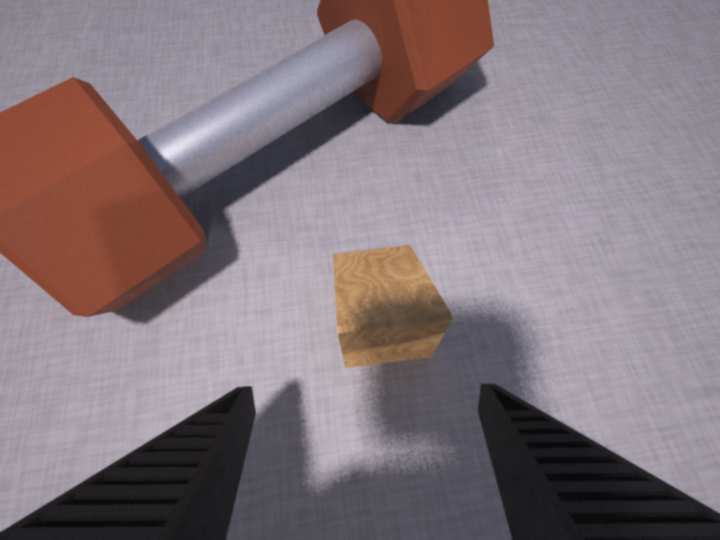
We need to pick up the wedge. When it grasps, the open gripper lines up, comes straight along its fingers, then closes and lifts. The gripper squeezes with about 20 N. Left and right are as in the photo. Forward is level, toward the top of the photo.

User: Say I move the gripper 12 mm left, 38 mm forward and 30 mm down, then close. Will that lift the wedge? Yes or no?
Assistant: No
